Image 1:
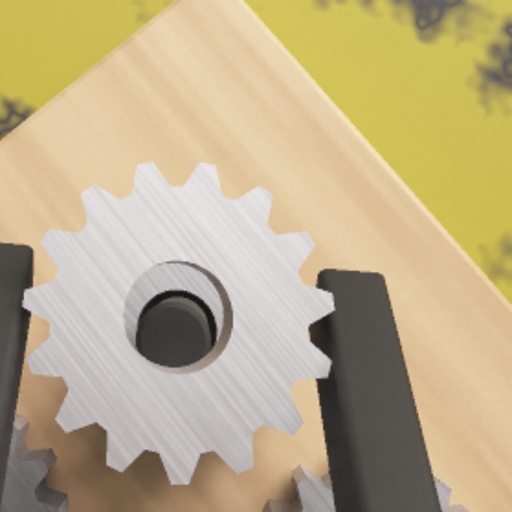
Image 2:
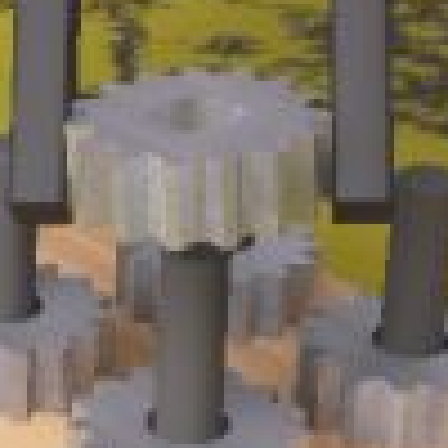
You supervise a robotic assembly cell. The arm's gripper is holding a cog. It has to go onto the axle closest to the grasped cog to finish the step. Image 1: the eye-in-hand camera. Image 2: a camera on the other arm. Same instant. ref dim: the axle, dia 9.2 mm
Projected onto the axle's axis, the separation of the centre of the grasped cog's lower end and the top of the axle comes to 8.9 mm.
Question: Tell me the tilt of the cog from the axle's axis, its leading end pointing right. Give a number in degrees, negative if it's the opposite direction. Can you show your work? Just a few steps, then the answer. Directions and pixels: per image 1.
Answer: Leading end at (172, 314)
10 mm back along its center line: (177, 316)
If it were straight, that would be at (170, 317)
The difference has a component of 6.7 px right
At about 9.48 px/mm, that's 6.7 / 9.48 = 0.7 mm
Its back end leans asin(0.7 / 10) = 4° that way, so its leading end points left
Answer: -4
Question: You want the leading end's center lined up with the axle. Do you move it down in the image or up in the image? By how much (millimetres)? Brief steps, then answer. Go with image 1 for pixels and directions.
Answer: Leading end at (172, 314), axle at (173, 340)
Gap along the axis ≈ 8.9 mm
Pushed straight on, it lands at (174, 312)
Its miss has a component of 28.2 px up in the image
Scale that way ≈ 8.56 px/mm
Offset = 28.2 / 8.56 = 3.3 mm
Answer: 3.3 mm down
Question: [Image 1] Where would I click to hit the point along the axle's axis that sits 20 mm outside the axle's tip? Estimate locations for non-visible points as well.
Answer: (169, 350)
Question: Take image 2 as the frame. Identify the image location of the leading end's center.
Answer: (199, 194)
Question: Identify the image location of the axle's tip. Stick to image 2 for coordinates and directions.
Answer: (196, 247)
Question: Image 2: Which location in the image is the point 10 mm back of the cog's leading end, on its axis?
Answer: (197, 121)
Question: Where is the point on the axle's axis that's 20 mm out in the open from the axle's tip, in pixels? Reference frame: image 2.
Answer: (204, 102)
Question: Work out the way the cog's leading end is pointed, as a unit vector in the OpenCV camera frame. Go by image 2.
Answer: [0.07, 0.91, 0.42]
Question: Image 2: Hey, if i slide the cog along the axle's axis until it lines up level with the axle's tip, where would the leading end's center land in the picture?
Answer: (195, 258)
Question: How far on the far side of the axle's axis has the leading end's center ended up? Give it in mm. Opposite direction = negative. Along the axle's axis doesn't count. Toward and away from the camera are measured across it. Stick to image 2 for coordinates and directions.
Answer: -3.3
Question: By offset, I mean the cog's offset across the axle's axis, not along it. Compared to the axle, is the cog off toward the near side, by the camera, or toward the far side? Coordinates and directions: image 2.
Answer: Toward the near side, 3.3 mm.
